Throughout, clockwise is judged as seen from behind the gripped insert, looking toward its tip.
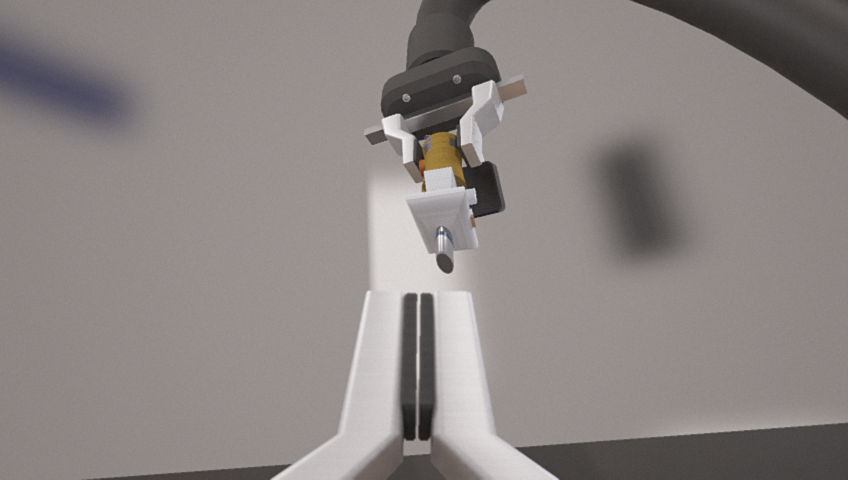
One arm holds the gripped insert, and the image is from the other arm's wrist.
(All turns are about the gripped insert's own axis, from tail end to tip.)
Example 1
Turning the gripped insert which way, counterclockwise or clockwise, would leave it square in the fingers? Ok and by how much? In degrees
Clockwise, 10 deg

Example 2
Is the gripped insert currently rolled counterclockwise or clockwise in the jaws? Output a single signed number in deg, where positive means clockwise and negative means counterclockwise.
-10
